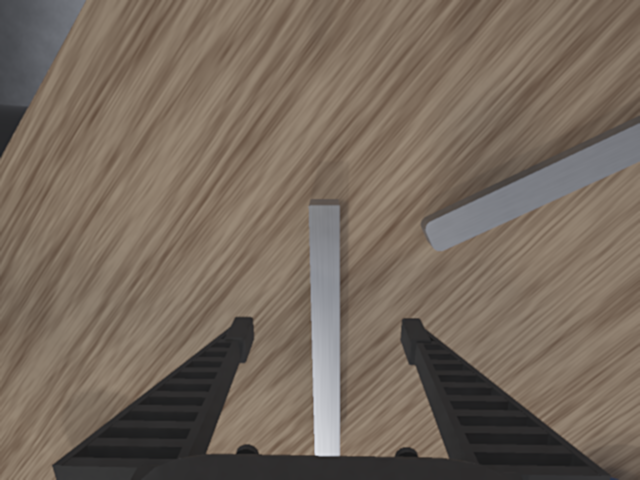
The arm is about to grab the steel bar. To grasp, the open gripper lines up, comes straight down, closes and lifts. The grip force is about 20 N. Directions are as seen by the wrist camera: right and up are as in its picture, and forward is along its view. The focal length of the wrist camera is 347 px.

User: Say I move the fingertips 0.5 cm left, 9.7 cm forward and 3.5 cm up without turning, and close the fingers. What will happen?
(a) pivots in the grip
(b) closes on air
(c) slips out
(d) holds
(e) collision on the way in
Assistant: a

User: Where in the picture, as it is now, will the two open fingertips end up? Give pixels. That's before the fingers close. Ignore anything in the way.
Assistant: [273, 245] and [362, 245]
